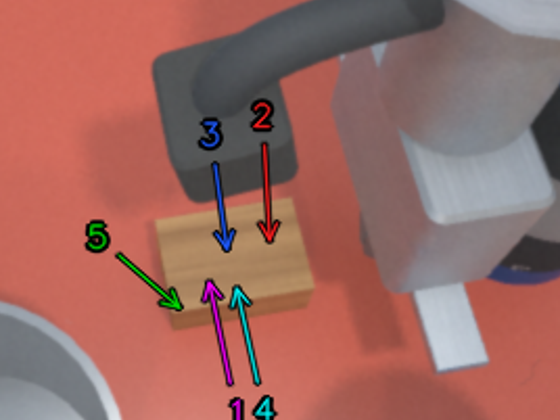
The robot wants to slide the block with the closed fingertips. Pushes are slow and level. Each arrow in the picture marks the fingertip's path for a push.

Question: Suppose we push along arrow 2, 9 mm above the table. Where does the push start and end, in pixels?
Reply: From (264, 144) to (269, 239)

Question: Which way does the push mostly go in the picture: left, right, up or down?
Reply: down

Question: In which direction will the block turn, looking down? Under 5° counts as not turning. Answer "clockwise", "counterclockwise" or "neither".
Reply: clockwise
